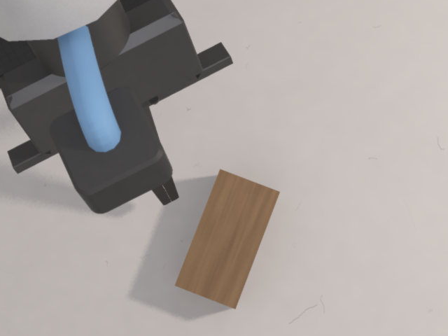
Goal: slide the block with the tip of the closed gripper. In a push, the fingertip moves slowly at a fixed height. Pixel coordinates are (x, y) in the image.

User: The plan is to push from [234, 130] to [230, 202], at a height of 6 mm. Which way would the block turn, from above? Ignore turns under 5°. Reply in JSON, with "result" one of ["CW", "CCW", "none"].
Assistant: {"result": "none"}
